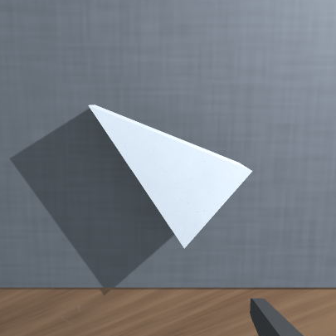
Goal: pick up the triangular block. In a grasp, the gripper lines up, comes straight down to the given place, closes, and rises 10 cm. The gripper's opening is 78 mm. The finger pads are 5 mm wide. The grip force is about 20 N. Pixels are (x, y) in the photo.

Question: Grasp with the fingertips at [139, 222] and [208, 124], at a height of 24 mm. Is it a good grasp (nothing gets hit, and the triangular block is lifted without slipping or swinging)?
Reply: Yes
